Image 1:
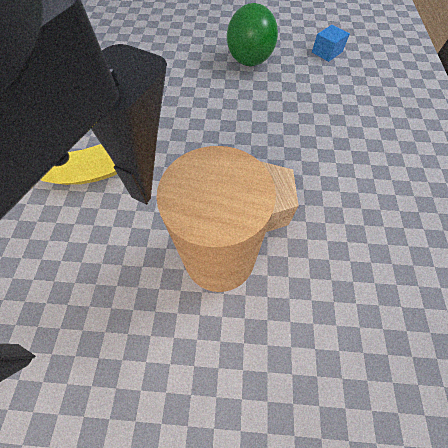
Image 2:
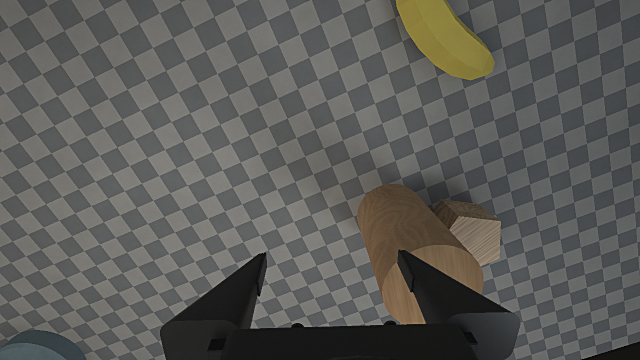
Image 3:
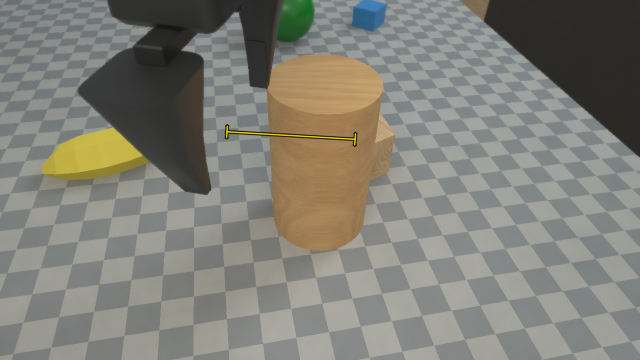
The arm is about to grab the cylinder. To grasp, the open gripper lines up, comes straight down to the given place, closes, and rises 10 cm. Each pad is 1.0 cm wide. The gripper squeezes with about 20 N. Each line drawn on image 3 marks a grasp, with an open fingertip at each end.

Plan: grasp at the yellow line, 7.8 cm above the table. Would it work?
No
